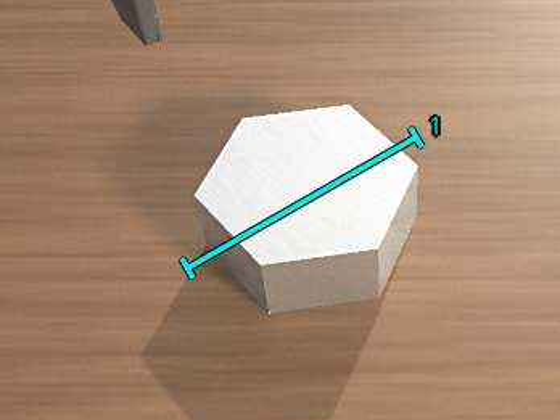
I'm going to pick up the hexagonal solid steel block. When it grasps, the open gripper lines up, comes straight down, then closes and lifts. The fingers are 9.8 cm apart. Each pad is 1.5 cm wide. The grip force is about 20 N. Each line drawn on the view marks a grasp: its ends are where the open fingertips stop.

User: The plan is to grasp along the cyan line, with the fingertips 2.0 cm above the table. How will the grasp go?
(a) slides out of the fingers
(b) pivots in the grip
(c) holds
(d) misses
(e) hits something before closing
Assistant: c
